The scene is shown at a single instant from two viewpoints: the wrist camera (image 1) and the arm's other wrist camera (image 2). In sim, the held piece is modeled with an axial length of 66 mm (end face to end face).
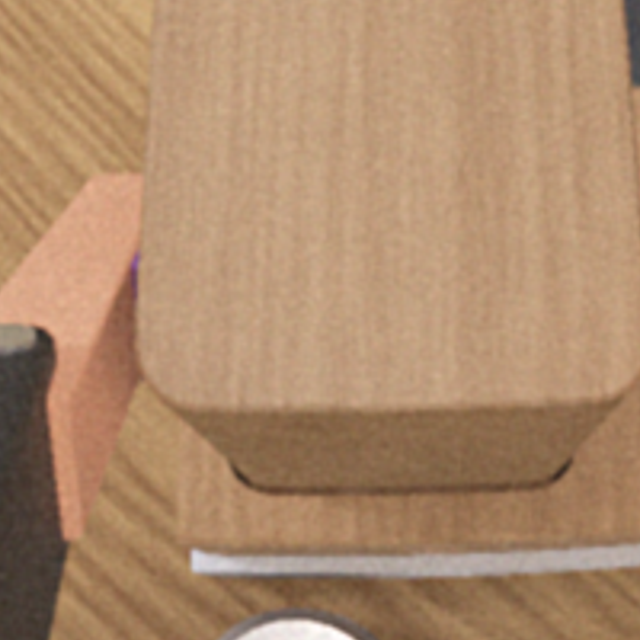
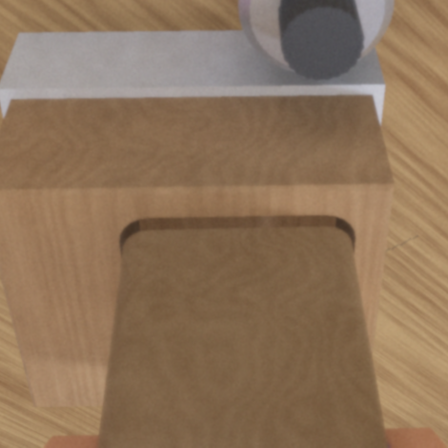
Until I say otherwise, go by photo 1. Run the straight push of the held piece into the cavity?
Yes. It's lined up and straight, so guide it straight in.
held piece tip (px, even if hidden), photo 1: [398, 324]
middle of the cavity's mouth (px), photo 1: [398, 328]
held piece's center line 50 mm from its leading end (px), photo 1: [392, 215]
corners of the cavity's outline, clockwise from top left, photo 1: [231, 170], [558, 164], [579, 488], [225, 495]
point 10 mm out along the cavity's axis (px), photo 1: [398, 311]
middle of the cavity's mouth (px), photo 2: [238, 300]
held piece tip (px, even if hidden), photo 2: [238, 307]
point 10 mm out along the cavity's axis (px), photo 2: [239, 339]
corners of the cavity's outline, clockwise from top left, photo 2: [115, 218], [358, 214], [342, 370], [136, 374]
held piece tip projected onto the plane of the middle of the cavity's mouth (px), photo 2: [238, 301]
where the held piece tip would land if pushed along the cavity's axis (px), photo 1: [398, 327]
